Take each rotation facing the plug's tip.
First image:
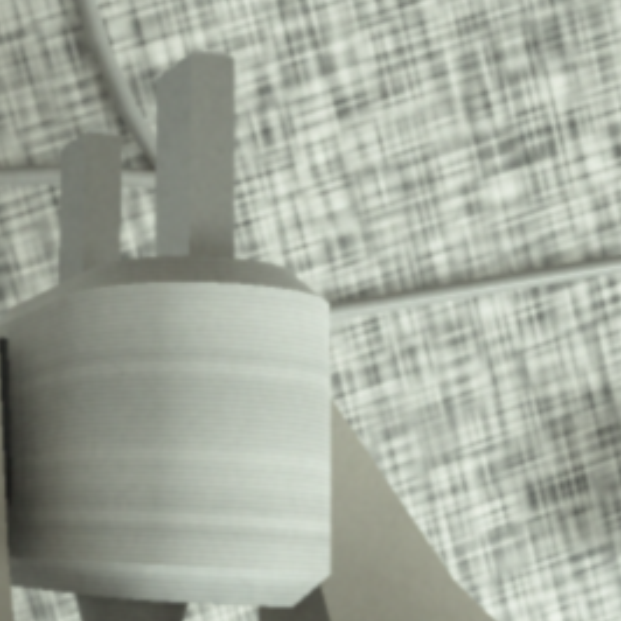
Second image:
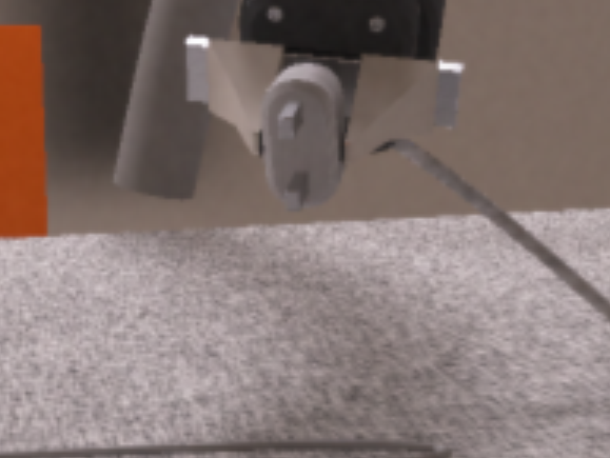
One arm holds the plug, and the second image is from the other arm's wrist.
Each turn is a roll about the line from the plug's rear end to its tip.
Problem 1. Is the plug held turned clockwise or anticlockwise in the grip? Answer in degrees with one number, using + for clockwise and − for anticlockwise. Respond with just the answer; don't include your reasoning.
-9
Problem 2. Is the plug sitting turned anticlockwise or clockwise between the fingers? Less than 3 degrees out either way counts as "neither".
anticlockwise
